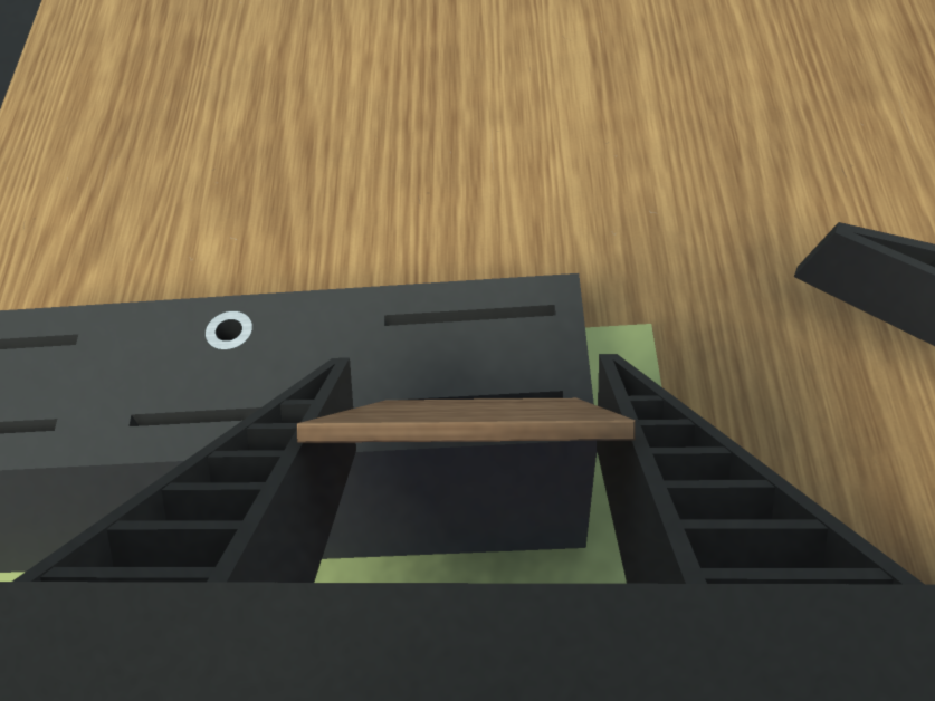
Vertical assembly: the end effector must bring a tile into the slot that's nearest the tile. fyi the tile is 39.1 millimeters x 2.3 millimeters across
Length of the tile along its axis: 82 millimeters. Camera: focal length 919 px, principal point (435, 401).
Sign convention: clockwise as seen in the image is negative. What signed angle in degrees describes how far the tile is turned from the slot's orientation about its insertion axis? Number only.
-2.5
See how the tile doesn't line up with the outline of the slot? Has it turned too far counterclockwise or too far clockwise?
clockwise
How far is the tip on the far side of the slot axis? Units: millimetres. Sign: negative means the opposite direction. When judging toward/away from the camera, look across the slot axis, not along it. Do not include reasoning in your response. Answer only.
-8.0
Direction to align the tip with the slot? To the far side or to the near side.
Far side
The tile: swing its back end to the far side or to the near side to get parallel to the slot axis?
Far side
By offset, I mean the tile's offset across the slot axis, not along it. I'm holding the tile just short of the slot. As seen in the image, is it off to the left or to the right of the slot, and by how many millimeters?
To the right, 1.7 mm
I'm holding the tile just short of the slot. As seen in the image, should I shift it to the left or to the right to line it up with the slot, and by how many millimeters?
To the left, 1.7 mm
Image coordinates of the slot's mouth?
(471, 401)
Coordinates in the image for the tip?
(480, 404)
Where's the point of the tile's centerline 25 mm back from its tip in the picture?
(477, 410)
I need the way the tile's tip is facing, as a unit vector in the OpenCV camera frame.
[0.07, -0.03, 1.00]
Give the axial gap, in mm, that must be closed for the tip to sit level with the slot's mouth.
11.3 mm
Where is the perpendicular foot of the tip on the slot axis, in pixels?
(468, 373)
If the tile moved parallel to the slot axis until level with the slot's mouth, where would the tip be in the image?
(482, 432)
